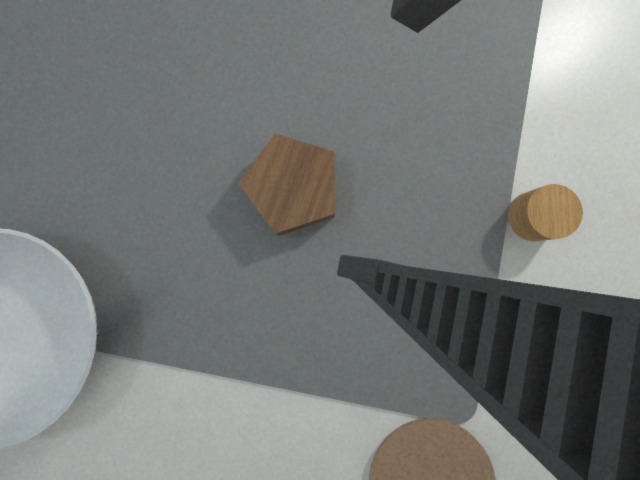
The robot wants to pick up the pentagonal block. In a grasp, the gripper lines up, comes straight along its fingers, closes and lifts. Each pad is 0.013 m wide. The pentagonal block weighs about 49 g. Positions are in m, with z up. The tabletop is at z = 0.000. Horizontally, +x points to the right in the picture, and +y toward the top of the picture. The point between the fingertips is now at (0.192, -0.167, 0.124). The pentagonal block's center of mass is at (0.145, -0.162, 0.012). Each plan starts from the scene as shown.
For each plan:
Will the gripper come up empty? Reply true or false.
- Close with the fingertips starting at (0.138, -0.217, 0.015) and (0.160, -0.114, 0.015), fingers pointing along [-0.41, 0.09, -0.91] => false
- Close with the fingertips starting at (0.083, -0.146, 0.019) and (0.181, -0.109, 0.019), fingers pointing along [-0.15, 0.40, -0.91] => true
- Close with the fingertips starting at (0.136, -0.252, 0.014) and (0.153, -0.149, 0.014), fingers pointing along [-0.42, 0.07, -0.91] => true
